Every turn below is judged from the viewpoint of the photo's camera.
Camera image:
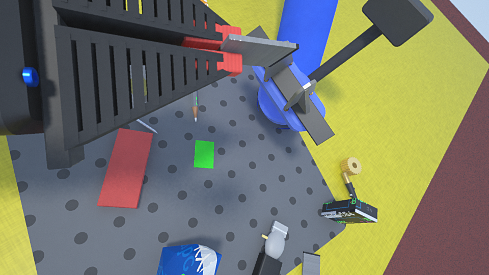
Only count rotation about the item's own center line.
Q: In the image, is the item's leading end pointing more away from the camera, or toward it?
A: away
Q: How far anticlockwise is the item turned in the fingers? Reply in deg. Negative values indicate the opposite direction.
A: 5.1
